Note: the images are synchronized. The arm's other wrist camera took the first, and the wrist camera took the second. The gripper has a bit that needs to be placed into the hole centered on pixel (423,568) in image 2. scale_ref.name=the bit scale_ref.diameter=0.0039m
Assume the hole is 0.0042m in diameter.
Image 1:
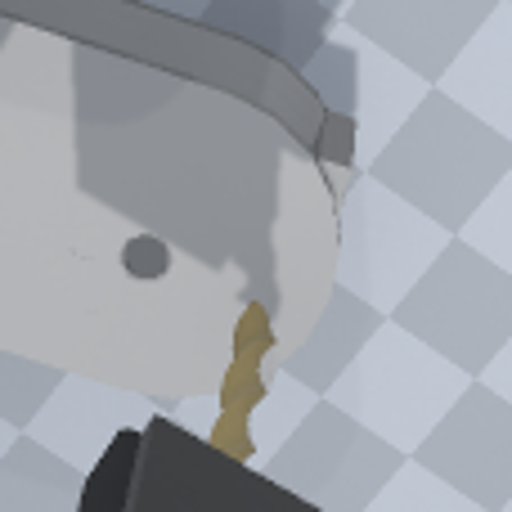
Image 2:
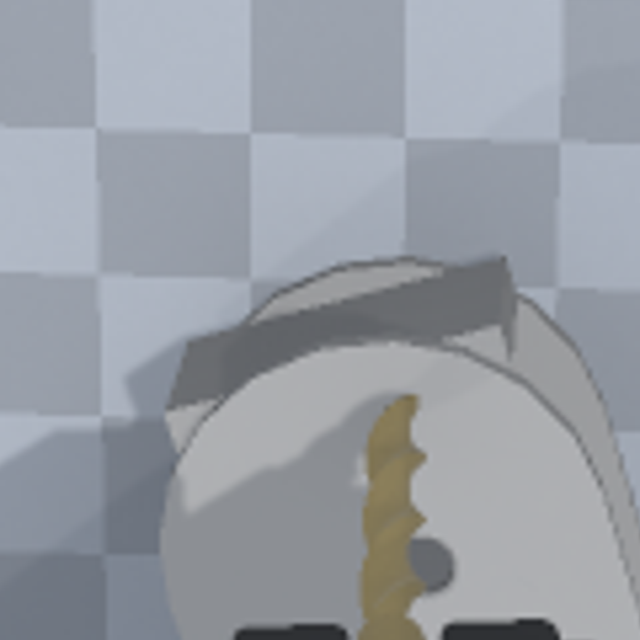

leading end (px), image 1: [259, 320]
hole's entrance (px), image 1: [145, 258]
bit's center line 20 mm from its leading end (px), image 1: [236, 427]
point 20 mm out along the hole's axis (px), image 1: [118, 350]
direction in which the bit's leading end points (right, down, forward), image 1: [0.11, -0.39, 0.92]
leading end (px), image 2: [397, 416]
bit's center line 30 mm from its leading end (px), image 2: [392, 612]
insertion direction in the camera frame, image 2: [0.04, -0.32, 0.95]
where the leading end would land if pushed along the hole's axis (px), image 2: [398, 409]
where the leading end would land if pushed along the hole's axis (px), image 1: [260, 315]
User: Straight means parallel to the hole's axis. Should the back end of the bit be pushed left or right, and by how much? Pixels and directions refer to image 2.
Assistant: Left, 3°
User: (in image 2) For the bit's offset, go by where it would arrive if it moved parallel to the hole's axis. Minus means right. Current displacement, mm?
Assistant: 3.1 mm
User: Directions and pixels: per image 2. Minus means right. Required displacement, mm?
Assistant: -3.1 mm
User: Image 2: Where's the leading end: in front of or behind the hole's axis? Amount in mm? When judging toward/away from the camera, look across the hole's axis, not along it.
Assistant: in front, 11.0 mm
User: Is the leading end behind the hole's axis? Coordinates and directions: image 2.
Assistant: no
